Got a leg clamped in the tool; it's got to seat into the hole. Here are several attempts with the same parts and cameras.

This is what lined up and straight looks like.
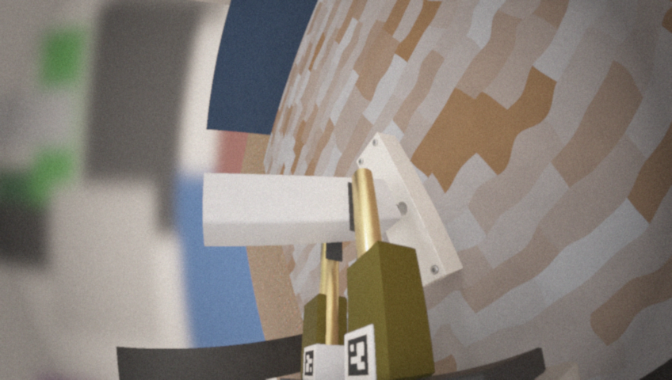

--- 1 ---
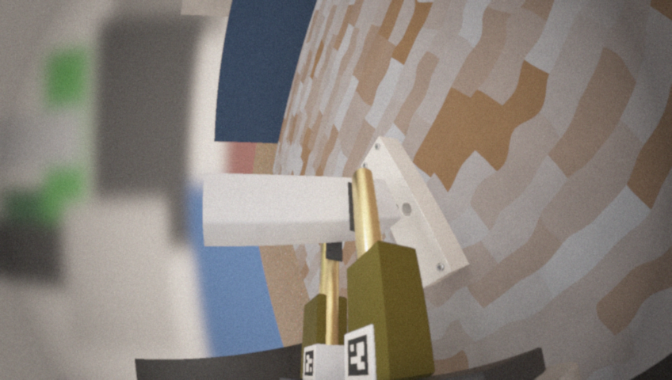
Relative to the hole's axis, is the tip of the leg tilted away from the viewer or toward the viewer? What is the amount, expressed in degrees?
Away, 3°

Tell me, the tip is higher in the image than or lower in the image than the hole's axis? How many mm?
Higher, 1.0 mm

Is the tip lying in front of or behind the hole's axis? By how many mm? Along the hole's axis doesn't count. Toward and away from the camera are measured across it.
In front, 1.5 mm

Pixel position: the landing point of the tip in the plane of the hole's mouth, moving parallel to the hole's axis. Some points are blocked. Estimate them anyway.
x=407, y=208

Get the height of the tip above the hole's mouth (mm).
11.4 mm

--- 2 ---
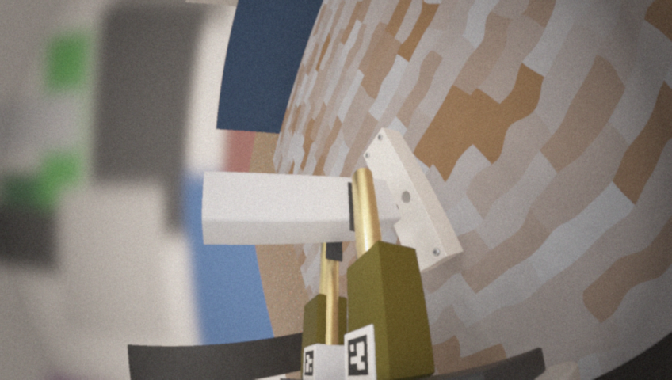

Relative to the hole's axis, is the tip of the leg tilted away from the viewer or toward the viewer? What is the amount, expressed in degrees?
Away, 1°

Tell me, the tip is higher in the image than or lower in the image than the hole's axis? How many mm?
Lower, 7.8 mm

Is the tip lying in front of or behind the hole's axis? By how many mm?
In front, 8.3 mm

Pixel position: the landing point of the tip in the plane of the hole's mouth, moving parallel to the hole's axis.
x=414, y=208

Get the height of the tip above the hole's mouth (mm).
17.8 mm

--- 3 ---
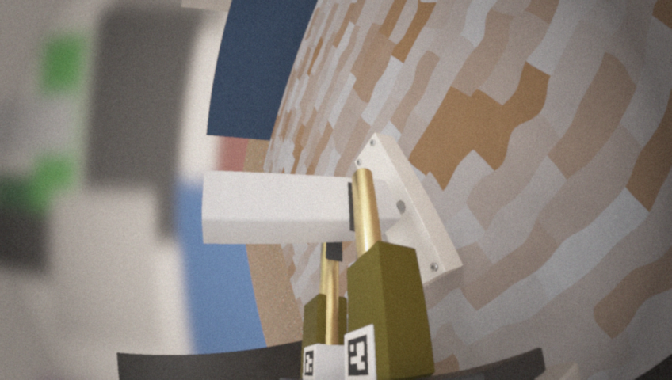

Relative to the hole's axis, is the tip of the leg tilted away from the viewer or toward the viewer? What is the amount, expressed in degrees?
0°

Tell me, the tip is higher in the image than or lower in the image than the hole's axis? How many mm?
Lower, 1.5 mm

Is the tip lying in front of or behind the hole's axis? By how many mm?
In front, 1.1 mm

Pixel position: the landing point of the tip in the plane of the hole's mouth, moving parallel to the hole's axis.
x=401, y=209

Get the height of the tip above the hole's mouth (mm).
5.9 mm

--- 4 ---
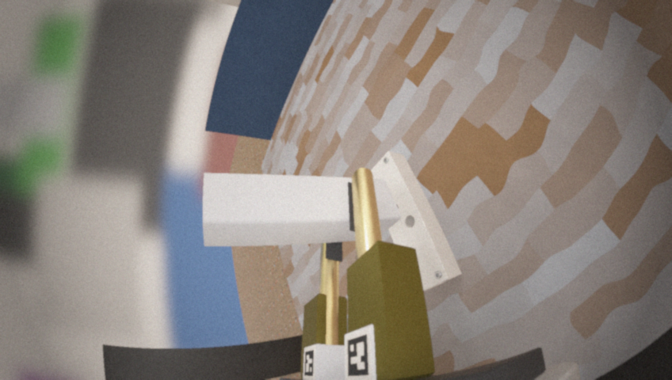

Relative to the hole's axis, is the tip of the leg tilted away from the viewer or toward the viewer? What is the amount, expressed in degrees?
Toward, 3°

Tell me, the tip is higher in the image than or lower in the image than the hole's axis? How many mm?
Higher, 8.0 mm

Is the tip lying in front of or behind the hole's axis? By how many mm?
In front, 9.7 mm

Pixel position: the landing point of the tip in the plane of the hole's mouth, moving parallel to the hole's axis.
x=420, y=210

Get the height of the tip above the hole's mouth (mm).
26.6 mm

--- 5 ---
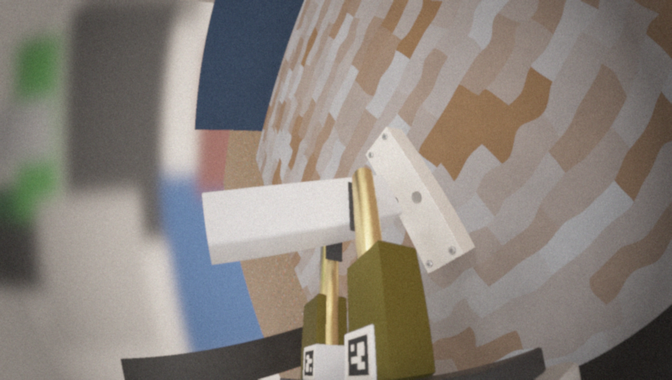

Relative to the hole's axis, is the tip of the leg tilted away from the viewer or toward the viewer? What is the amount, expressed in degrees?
Toward, 3°

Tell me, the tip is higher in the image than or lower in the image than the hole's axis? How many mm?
Lower, 1.3 mm

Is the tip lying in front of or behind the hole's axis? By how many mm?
In front, 0.8 mm

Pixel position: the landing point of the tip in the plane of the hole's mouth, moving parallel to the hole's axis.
x=417, y=199

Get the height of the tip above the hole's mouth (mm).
23.6 mm

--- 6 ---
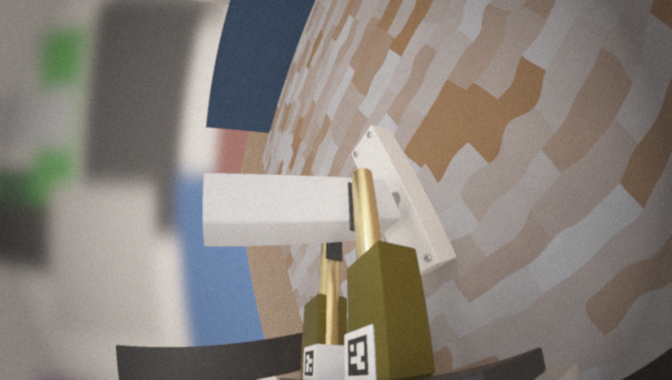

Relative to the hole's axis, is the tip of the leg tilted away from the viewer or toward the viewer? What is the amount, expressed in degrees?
0°

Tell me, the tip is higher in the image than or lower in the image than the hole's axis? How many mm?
Lower, 6.4 mm

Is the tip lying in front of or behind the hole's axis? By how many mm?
In front, 4.0 mm

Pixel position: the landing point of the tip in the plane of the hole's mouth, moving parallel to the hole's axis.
x=399, y=209

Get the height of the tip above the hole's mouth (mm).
4.5 mm

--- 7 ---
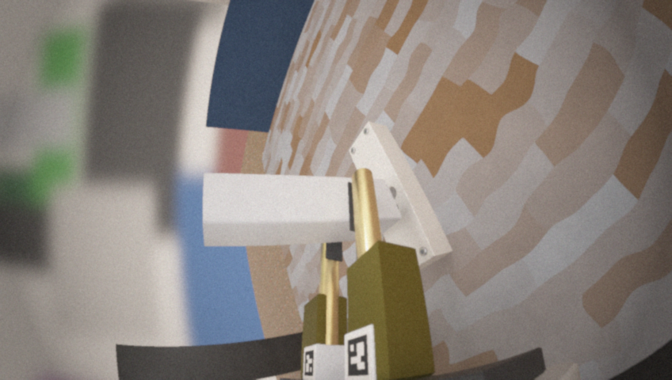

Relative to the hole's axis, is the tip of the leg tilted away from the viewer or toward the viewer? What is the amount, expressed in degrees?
0°

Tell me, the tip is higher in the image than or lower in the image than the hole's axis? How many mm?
Lower, 9.7 mm

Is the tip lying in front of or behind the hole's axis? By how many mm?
In front, 7.1 mm

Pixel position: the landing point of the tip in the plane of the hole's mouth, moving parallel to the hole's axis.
x=399, y=209

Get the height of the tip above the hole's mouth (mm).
4.1 mm
